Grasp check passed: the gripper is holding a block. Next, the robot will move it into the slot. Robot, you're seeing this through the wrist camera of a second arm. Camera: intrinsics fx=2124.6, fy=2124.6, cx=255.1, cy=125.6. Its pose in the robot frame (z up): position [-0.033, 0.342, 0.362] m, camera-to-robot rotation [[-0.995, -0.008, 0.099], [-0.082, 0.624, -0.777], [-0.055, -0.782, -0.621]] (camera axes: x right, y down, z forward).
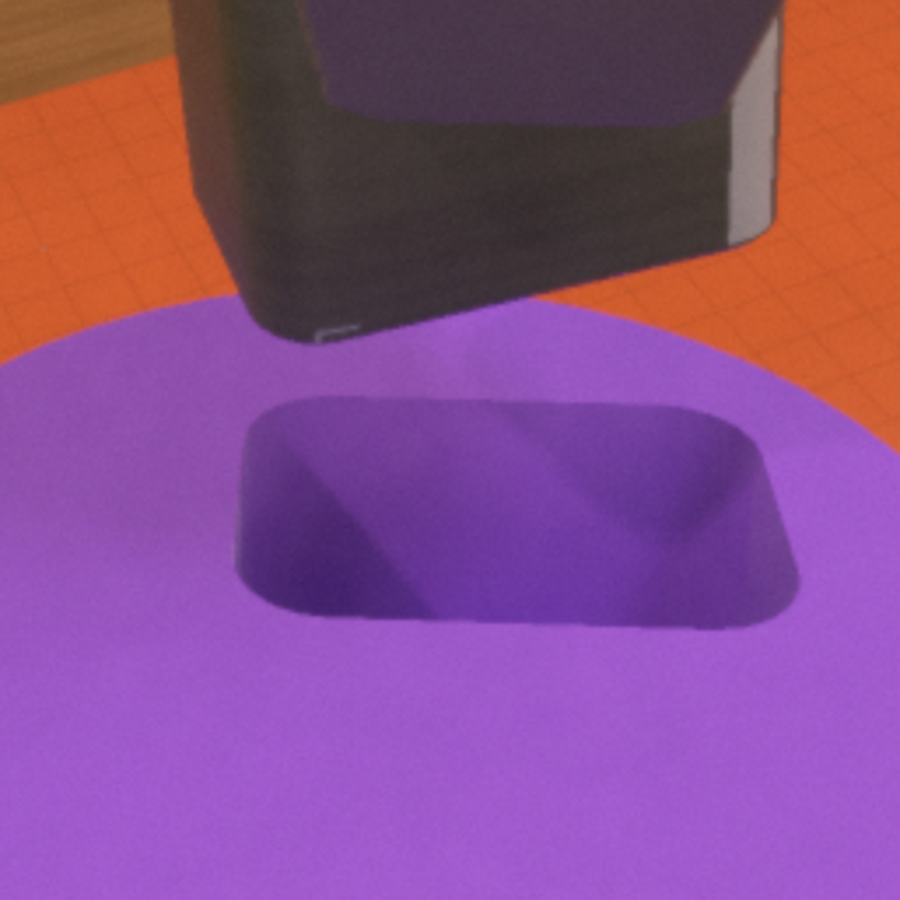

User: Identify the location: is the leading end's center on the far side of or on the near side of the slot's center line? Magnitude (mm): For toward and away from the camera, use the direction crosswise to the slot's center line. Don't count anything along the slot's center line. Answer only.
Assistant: 4.3 mm to the near side
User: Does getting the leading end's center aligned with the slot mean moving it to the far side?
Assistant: yes
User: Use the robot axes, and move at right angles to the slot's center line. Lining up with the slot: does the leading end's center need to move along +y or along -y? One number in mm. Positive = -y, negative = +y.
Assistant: 4.0
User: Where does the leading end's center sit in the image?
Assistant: (475, 204)
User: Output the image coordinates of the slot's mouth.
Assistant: (507, 502)
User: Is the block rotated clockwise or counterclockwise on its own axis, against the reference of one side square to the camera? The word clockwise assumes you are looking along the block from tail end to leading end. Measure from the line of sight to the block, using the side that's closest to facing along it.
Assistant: counterclockwise
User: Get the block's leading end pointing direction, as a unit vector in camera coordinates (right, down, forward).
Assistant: [0.09, 0.86, 0.51]
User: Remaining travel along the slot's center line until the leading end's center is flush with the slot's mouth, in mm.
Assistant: 19.1 mm
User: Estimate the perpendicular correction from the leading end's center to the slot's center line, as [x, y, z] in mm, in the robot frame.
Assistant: [-2.5, -4.0, -1.2]
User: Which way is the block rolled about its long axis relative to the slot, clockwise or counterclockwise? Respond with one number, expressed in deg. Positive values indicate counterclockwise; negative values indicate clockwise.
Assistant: 17
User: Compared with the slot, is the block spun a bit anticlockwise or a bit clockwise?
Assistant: anticlockwise
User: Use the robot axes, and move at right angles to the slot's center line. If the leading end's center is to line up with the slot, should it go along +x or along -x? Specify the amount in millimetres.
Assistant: 2.5 mm -x
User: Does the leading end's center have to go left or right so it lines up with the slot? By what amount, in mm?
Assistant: 2.4 mm right
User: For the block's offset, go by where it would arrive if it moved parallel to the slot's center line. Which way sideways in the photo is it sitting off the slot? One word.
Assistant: left
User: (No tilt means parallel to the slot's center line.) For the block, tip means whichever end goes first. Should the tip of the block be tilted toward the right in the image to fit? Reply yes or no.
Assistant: no
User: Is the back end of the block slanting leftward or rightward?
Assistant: It slants leftward.
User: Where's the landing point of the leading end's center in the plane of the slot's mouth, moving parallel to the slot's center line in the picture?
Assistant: (457, 546)
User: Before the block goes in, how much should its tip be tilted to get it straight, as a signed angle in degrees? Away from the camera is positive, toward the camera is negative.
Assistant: -8°
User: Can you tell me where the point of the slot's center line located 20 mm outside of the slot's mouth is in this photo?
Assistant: (529, 153)
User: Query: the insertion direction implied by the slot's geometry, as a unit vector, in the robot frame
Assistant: [0.04, 0.26, -0.97]
